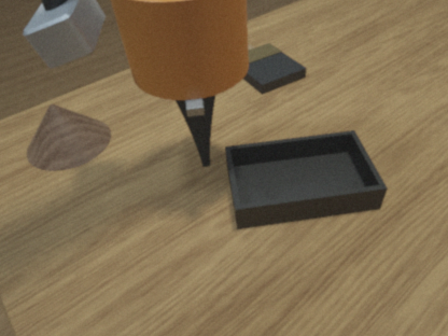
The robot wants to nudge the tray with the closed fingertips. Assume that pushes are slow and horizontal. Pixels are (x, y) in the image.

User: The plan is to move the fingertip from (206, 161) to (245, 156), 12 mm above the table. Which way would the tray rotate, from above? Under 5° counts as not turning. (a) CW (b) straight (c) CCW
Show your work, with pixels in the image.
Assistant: In the image, it goes mostly right.
The center of mass is at (299, 179).
The push's line passes above the center of mass.
Pushing right, above the center of mass, turns it clockwise.
Answer: a
